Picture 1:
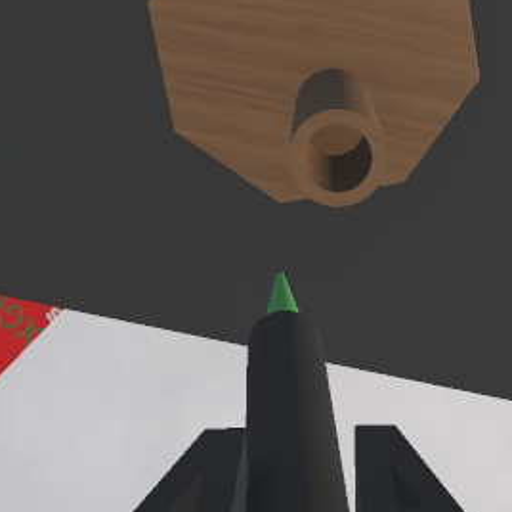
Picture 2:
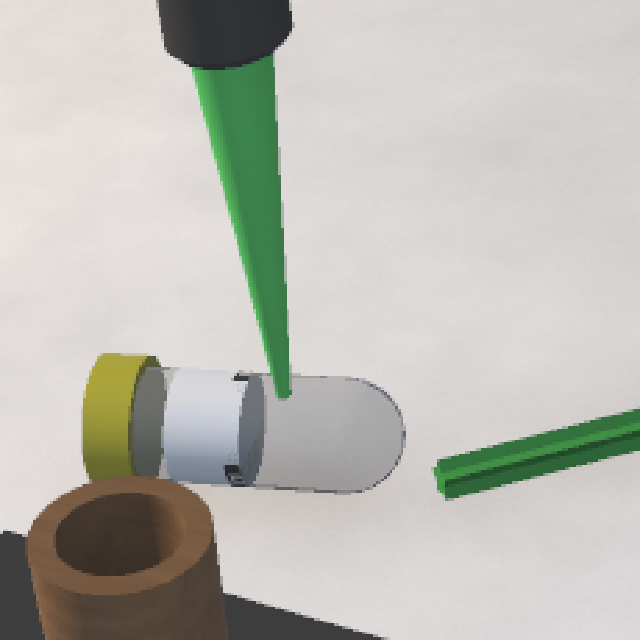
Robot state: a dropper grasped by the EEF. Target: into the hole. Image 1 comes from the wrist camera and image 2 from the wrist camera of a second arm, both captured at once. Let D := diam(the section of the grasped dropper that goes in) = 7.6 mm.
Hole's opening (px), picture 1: (337, 158)
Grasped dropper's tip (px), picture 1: (279, 276)
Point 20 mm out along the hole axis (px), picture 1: (339, 181)
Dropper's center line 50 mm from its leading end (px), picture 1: (286, 374)
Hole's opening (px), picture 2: (119, 533)
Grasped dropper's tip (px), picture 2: (284, 394)
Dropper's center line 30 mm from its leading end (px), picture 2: (241, 118)
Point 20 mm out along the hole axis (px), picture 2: (89, 354)
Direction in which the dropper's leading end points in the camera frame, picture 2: [0.16, 0.77, 0.62]
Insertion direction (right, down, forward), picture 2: [0.11, 0.77, 0.63]
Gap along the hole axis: 2 mm
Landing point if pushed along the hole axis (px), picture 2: (285, 411)
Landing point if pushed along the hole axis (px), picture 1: (280, 273)

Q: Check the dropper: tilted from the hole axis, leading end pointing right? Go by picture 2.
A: Yes

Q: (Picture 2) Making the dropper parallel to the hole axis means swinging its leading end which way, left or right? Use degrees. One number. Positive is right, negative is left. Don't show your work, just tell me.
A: -3

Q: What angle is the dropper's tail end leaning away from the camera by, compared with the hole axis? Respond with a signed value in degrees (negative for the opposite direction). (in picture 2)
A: 1

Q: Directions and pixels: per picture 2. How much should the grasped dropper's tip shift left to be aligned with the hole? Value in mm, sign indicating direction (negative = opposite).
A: 17

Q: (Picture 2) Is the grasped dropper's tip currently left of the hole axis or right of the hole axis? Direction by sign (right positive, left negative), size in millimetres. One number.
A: 17

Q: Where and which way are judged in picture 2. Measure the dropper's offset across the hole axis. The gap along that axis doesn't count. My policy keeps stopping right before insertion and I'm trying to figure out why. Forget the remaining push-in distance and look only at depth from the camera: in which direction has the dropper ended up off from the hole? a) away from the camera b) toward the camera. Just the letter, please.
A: a

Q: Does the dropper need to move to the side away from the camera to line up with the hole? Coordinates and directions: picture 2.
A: No
